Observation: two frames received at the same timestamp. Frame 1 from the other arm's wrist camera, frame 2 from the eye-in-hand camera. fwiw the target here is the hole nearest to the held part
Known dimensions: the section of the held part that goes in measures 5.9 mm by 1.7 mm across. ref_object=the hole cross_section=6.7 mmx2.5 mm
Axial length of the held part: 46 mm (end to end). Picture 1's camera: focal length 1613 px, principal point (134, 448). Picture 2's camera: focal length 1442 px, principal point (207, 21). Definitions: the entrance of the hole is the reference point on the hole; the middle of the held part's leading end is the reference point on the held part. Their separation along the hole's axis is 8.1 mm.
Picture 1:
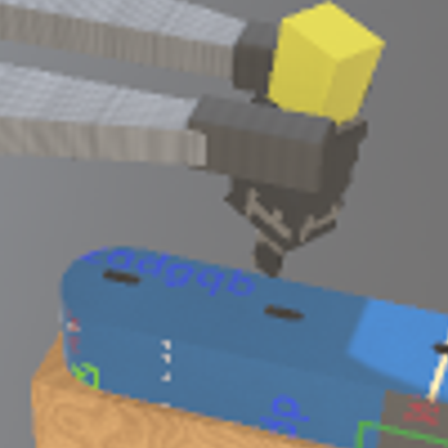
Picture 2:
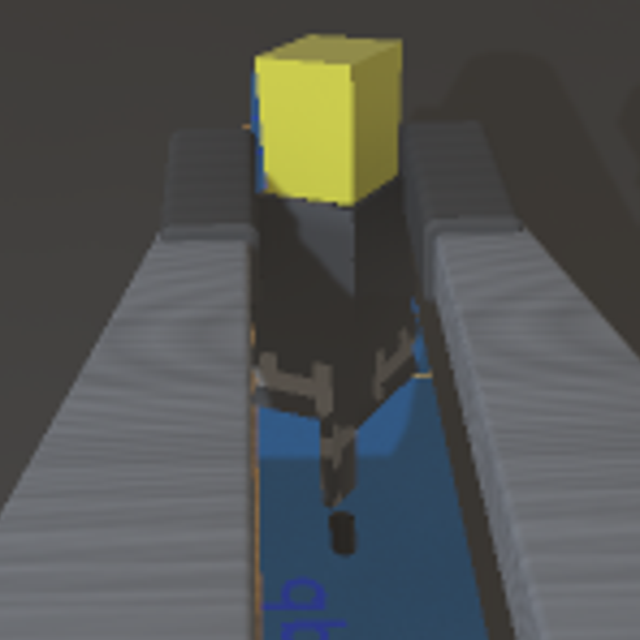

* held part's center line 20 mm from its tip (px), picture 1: (292, 172)
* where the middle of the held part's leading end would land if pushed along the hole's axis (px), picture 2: (339, 558)

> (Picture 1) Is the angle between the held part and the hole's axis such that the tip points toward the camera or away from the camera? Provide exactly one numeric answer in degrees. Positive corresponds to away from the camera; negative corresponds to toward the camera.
3

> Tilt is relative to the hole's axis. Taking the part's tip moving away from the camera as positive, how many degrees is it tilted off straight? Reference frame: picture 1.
3°

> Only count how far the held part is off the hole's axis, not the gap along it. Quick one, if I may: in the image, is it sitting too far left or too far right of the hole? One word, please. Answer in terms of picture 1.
left

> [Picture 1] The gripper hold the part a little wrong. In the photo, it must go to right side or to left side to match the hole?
Right side
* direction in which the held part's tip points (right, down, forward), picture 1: [-0.16, 0.66, 0.73]
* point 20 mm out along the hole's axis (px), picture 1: (290, 215)
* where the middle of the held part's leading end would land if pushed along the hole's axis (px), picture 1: (262, 306)
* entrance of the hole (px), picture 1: (283, 313)

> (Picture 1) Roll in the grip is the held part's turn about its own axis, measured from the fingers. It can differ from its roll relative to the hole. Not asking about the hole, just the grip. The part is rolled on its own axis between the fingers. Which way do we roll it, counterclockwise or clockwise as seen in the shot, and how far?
Counterclockwise, 29°

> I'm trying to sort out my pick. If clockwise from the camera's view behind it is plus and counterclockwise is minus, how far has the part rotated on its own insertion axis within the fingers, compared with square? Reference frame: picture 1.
29°
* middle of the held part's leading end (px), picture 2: (339, 494)
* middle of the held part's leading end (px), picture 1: (264, 268)
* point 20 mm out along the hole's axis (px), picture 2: (341, 372)
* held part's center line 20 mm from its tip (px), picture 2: (335, 307)

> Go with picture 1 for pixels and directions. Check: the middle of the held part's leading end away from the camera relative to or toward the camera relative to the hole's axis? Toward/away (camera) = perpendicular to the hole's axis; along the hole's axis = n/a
away

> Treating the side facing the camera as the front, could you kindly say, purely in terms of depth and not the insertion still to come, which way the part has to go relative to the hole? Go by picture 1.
Toward the front
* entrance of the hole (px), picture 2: (342, 532)

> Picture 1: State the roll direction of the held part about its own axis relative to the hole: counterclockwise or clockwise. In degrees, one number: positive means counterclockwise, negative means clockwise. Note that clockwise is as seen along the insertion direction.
-29

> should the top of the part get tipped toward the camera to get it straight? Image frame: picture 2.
yes

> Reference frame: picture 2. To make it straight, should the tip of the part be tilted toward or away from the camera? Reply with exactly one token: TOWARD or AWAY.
AWAY
